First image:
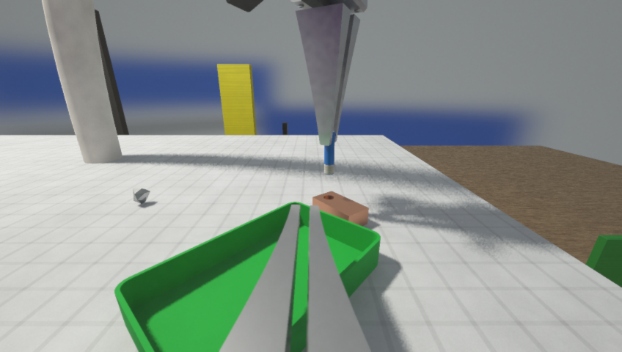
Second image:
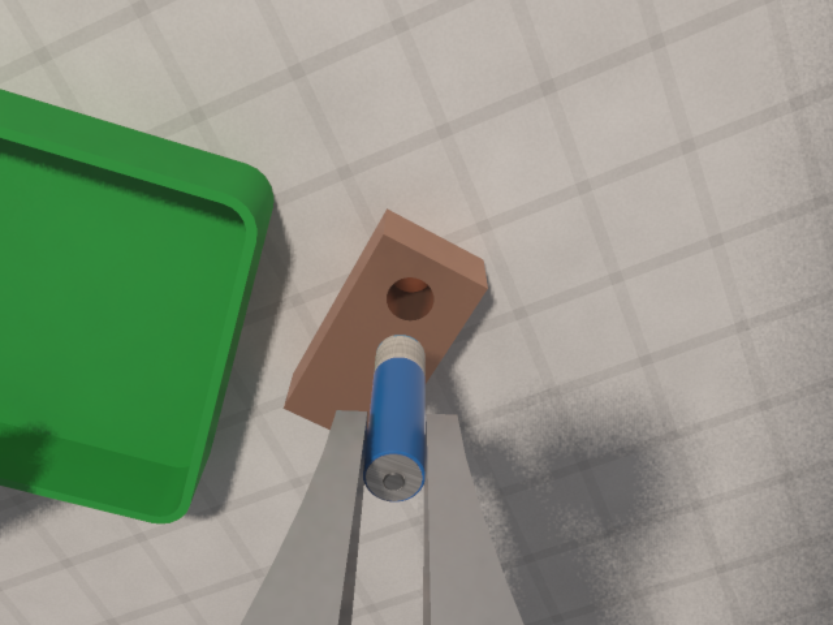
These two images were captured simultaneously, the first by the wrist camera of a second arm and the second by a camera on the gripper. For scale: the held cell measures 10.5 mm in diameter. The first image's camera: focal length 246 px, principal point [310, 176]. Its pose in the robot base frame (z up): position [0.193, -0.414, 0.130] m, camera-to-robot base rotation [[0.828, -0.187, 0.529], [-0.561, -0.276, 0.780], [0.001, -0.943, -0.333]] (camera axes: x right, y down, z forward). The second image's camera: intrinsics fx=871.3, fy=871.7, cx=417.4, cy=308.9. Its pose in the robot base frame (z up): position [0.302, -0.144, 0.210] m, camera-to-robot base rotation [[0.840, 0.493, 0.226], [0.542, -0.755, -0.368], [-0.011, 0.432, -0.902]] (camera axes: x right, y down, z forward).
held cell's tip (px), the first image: [329, 173]
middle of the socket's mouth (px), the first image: [328, 197]
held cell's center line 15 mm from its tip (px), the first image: [329, 159]
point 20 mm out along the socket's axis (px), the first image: [329, 180]
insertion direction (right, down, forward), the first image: [0.00, 0.94, 0.33]
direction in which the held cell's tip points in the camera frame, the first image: [0.01, 0.95, 0.32]
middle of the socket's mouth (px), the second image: [410, 299]
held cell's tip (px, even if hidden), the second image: [400, 355]
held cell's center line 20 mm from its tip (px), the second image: [397, 404]
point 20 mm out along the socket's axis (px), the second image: [408, 337]
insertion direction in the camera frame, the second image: [0.01, -0.43, 0.90]
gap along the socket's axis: 28.3 mm
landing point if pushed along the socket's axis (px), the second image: [403, 299]
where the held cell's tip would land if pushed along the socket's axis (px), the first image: [328, 197]
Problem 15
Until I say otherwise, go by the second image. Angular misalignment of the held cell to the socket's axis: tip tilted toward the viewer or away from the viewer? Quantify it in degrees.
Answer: 1° away
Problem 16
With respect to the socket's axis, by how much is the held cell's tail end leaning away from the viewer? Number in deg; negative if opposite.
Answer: -1
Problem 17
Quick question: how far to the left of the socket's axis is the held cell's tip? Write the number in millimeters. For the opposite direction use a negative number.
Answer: 1.5
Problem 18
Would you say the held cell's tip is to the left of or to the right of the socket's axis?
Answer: left
